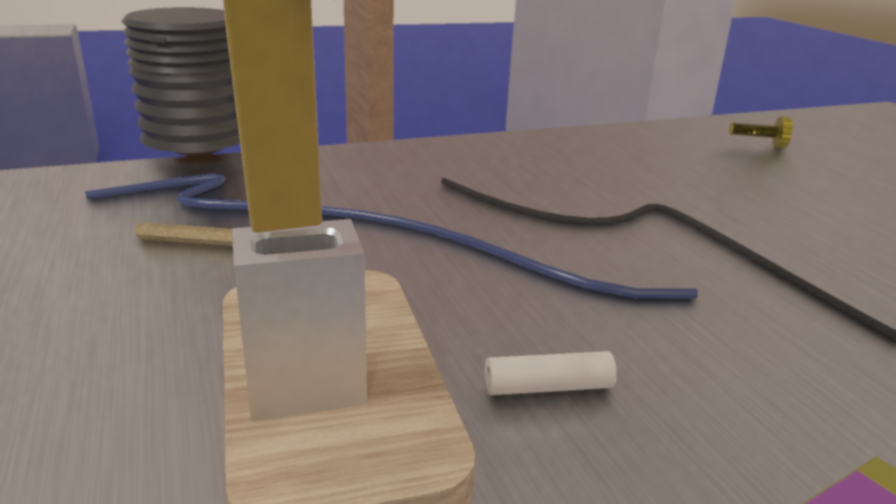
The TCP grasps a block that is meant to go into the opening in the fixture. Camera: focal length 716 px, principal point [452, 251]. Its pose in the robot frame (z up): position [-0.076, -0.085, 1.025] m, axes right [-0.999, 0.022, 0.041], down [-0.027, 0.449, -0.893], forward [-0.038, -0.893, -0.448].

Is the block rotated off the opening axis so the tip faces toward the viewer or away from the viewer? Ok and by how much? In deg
Away, 11 degrees

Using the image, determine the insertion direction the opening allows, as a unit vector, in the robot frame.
[0.00, 0.00, -1.00]

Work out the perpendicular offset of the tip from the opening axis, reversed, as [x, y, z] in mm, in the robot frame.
[-0.7, -6.8, 0.0]

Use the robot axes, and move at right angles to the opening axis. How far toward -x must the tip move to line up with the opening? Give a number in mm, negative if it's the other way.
0.7

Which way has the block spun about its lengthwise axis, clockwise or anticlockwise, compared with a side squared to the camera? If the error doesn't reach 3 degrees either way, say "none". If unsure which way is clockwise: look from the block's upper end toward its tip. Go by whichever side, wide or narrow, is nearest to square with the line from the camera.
Anticlockwise

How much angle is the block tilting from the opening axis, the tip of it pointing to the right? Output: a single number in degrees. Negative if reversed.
1

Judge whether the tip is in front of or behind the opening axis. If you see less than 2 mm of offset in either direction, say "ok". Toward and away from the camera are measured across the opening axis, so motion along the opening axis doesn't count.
In front

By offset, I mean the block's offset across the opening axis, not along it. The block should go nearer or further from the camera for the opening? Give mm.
Further, 6.5 mm.

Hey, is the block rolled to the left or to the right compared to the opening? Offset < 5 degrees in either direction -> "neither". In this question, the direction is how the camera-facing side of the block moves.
neither

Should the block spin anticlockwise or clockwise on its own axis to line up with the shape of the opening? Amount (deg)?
Clockwise, 2 degrees

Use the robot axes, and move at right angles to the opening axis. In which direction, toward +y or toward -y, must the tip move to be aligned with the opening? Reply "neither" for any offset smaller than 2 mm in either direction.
-y

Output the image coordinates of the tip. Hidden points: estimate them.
[286, 222]

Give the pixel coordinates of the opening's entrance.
[296, 240]

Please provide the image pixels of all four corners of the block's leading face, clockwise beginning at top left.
[251, 219], [316, 212], [320, 225], [254, 233]

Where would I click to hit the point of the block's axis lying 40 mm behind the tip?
[271, 44]

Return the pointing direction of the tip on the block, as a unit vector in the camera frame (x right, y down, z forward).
[-0.07, 0.79, 0.61]

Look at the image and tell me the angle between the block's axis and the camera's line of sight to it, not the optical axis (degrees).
54 degrees

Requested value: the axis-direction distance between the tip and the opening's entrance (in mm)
7.7 mm

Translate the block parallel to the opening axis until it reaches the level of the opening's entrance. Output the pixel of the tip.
[288, 254]
